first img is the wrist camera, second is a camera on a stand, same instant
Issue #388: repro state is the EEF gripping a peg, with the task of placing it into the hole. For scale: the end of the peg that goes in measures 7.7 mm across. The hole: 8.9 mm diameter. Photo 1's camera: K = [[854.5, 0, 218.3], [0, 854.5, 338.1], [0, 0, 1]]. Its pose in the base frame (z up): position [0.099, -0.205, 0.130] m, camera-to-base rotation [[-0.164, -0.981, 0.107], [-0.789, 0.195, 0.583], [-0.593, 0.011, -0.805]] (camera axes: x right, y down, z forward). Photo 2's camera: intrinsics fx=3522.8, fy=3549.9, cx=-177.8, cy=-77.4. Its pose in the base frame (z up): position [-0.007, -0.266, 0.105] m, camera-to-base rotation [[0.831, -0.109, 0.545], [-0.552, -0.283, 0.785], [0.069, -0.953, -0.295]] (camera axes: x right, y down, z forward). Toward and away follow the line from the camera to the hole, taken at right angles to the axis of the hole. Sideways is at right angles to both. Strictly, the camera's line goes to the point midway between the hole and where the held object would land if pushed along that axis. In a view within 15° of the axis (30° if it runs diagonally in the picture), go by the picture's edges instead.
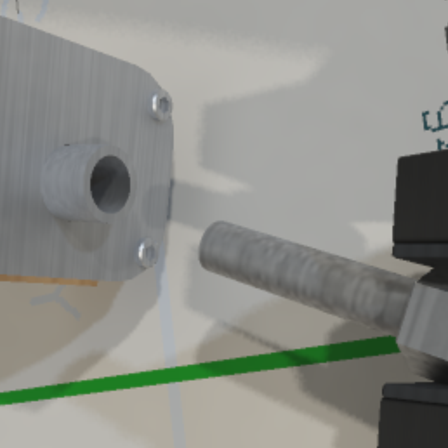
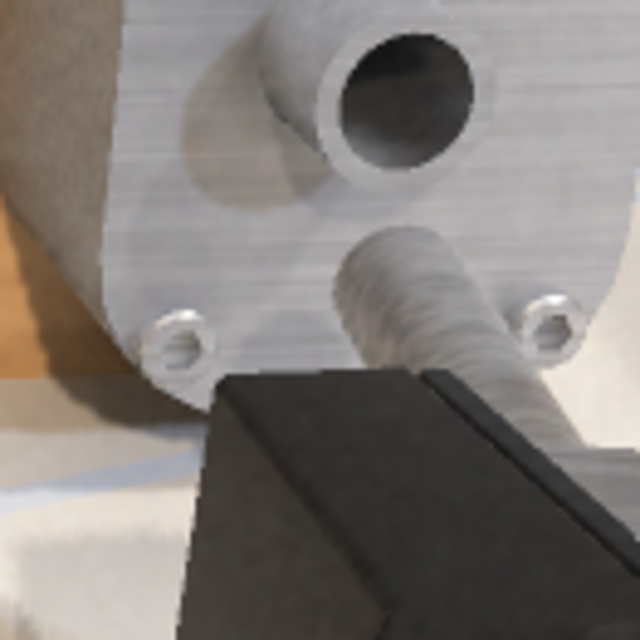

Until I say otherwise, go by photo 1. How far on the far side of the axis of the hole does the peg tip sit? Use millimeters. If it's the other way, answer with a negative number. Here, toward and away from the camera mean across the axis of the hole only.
3.6
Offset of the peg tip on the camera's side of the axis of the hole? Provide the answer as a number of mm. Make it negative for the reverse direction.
-3.6
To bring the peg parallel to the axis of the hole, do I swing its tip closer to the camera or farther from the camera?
closer
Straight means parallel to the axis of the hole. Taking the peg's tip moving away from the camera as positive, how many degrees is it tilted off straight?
1.9°
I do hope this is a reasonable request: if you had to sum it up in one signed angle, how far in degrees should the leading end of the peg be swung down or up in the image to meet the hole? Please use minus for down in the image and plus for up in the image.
-10.4°
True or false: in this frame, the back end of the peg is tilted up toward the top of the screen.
False
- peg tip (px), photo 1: [216, 246]
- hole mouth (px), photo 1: [110, 184]
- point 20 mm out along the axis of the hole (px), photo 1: [214, 188]
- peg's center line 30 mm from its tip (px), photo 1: [395, 305]
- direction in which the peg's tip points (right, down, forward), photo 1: [-0.76, -0.31, 0.58]
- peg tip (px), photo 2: [400, 289]
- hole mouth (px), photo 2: [406, 102]
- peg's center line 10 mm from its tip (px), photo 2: [444, 361]
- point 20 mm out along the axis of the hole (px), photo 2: [552, 228]
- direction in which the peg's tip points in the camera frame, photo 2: [-0.08, -0.28, 0.96]
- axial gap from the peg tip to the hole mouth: 18.2 mm
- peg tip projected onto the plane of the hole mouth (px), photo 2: [279, 169]
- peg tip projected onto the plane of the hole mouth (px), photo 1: [124, 238]
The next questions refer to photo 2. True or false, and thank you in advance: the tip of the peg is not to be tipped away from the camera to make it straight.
True
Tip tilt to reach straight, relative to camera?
8.8° toward the camera.
